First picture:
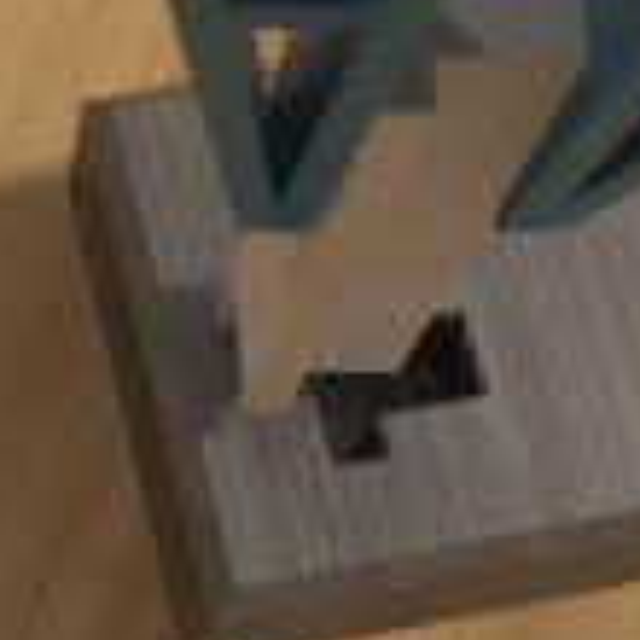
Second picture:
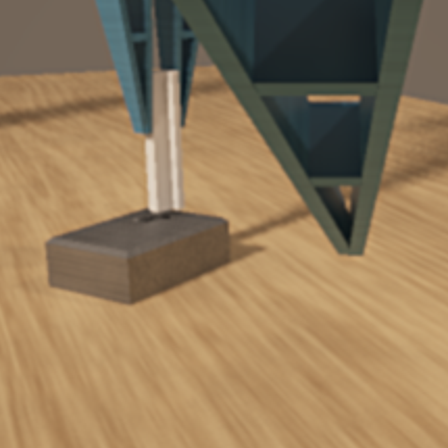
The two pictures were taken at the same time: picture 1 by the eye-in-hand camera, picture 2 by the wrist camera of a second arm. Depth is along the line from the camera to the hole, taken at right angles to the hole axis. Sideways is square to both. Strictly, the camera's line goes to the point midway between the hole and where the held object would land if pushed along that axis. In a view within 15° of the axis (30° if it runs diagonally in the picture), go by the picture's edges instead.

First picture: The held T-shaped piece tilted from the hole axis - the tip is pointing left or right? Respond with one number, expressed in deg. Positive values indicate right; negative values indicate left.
0
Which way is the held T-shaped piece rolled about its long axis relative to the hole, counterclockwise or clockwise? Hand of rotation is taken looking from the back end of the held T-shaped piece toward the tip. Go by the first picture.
clockwise
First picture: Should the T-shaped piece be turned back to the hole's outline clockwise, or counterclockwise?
counterclockwise
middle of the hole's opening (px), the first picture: (392, 367)
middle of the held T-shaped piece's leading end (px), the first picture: (317, 337)
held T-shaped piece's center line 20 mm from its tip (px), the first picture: (378, 214)
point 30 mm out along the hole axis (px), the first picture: (505, 178)
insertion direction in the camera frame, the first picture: [0.00, 0.39, 0.92]
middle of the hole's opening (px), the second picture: (151, 218)
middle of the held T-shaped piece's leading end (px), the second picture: (164, 208)
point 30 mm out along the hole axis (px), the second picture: (146, 125)
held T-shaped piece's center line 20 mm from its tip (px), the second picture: (161, 147)
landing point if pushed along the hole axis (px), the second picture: (165, 215)
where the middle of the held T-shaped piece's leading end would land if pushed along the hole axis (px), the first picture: (310, 350)
